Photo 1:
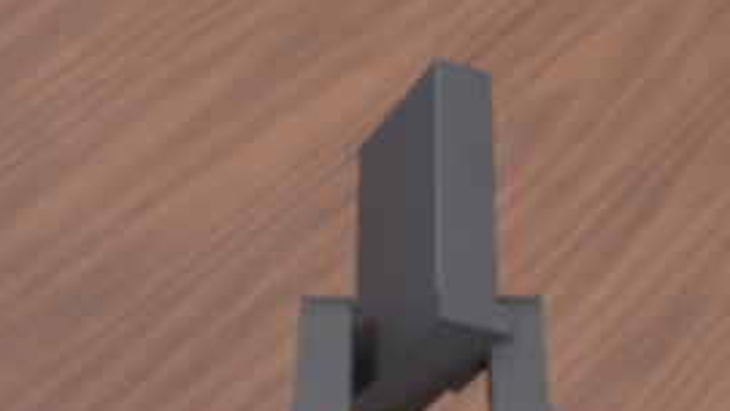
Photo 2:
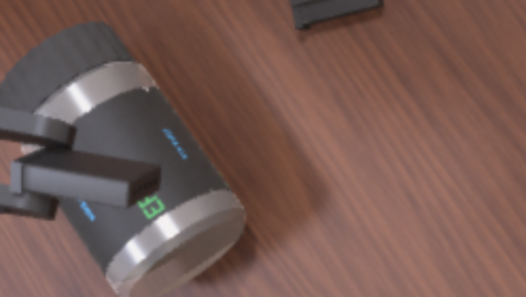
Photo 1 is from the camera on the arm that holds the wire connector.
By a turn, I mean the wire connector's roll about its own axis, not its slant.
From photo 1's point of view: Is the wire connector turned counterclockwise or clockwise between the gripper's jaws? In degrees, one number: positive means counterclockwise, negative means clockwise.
-26
